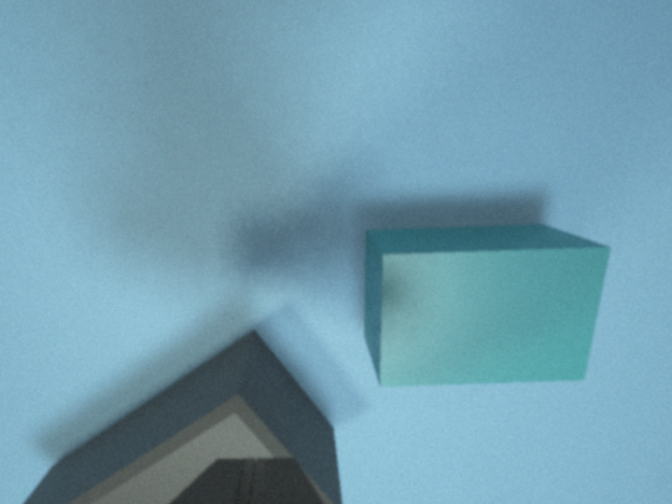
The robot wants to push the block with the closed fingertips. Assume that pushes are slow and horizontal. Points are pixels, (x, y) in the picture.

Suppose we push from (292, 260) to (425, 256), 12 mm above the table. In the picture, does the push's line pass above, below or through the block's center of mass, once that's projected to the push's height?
Above it

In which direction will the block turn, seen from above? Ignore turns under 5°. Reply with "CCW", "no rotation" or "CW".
CW
